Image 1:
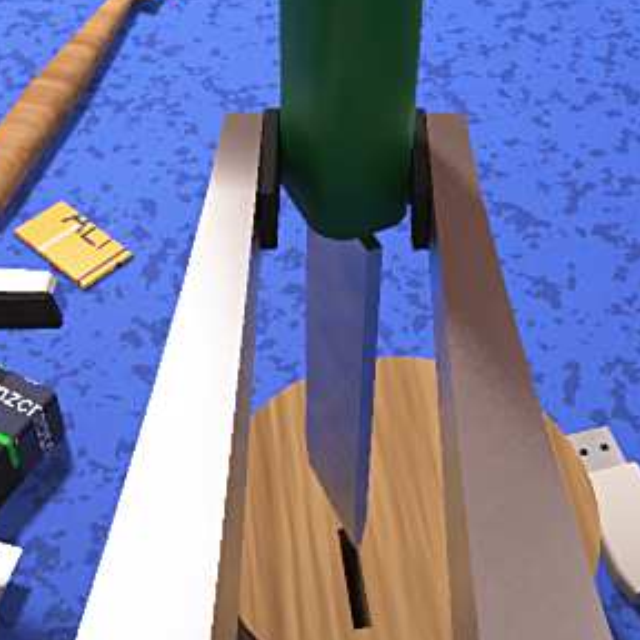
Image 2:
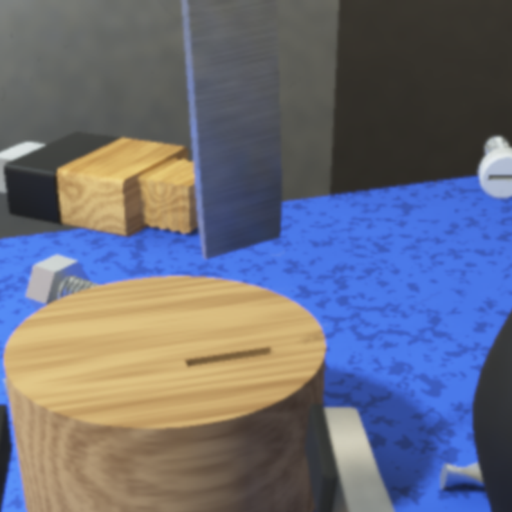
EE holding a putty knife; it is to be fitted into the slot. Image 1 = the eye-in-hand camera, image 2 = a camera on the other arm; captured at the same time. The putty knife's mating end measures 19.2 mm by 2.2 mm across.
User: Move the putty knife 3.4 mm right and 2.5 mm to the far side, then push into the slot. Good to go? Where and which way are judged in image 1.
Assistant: No. Swing the putty knife's top 2 deg to the near side, pivoting on its tip. Turn it 17 deg clockwise, as seen from its top. Then make that move, and push it straight in.
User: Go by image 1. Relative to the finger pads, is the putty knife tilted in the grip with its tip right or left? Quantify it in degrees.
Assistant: 1 deg left
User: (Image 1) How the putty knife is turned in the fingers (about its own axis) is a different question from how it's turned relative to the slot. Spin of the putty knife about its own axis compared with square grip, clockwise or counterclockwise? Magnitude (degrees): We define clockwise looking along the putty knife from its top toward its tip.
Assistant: 25 deg counterclockwise
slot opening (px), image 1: x=354, y=576
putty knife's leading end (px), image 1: x=333, y=503
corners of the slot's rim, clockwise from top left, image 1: x=337, y=528, x=354, y=526, x=372, y=627, x=353, y=629
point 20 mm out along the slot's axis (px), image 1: x=354, y=514
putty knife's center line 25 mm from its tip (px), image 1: x=337, y=405
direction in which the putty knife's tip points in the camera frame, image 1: [-0.02, 0.79, 0.62]
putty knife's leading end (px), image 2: x=242, y=247
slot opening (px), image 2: x=229, y=356
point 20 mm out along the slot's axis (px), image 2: x=228, y=274
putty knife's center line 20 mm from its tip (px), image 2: x=237, y=152
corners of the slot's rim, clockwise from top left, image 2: x=184, y=359, x=270, y=346, x=275, y=353, x=188, y=366
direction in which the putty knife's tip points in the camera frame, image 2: [0.09, 0.85, 0.52]
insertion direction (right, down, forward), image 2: [0.05, 0.84, 0.54]
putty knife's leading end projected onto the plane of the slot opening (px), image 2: x=242, y=362
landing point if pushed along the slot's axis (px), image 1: x=335, y=588
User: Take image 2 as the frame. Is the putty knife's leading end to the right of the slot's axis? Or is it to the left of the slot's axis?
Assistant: right
